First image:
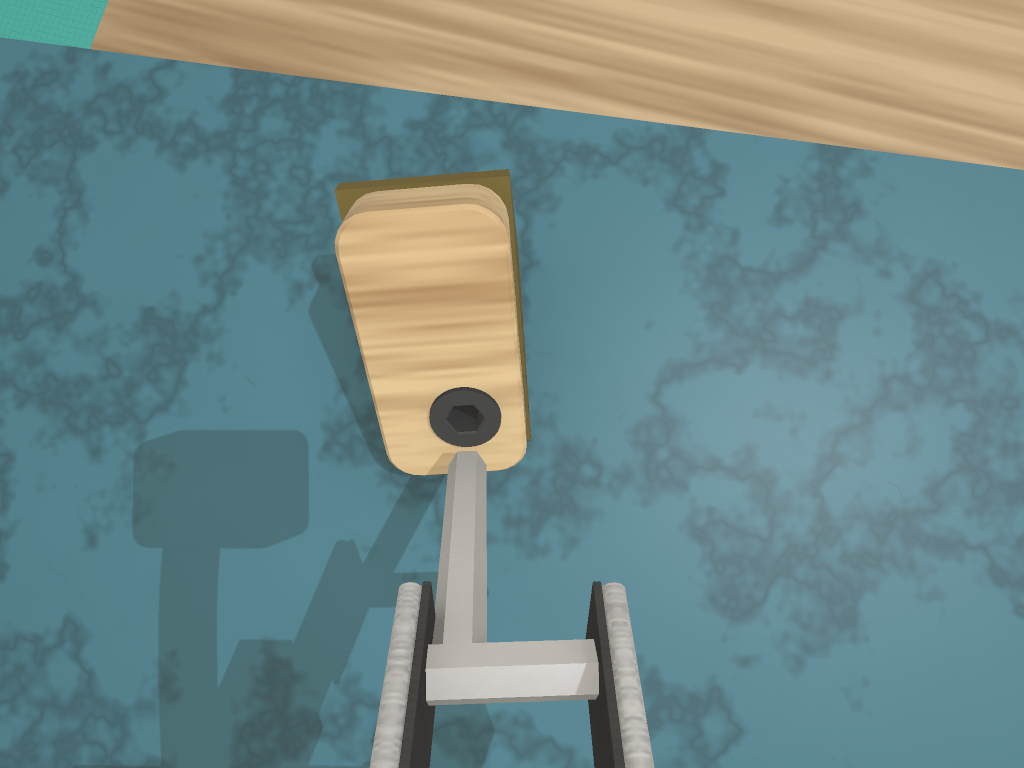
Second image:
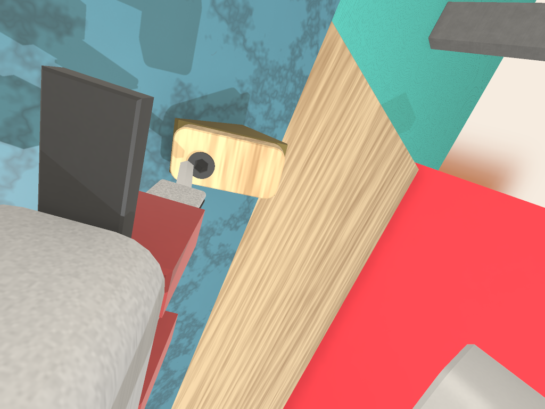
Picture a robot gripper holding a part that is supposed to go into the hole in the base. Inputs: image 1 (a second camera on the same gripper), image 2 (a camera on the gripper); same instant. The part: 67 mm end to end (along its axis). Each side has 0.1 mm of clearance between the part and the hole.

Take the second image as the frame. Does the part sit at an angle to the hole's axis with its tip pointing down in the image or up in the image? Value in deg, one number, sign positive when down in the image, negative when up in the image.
-5
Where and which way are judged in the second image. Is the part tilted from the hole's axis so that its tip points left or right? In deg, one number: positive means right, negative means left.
-9
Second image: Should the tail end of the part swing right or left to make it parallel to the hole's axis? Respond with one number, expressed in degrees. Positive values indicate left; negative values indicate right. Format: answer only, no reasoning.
9
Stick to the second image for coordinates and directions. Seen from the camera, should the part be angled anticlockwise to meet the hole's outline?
Yes
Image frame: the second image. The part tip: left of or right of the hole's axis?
Left
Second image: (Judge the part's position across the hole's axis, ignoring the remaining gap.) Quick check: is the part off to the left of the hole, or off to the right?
It's off to the left.
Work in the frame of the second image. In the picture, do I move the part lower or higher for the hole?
Move it lower in the picture.
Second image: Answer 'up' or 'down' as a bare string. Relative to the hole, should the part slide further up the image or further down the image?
down
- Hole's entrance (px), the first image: [465, 419]
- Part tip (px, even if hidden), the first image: [467, 463]
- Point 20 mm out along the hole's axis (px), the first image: [460, 475]
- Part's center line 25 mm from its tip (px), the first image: [464, 527]
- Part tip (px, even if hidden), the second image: [186, 167]
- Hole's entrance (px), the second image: [200, 165]
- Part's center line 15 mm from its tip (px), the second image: [185, 176]
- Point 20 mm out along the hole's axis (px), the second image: [194, 175]
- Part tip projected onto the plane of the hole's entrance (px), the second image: [189, 163]
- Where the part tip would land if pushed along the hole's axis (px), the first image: [469, 442]
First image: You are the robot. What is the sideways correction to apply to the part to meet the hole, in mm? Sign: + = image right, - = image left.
-1 mm
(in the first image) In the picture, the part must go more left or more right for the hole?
More left
